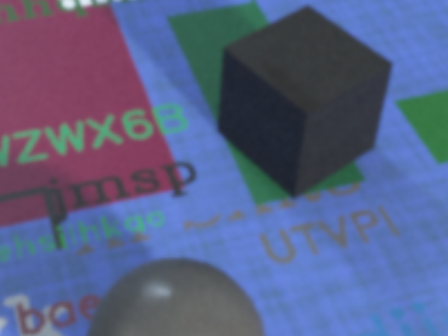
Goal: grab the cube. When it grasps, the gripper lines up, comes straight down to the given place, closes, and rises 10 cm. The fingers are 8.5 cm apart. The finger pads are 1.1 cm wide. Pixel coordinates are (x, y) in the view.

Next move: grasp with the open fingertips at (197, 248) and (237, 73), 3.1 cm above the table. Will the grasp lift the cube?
No.
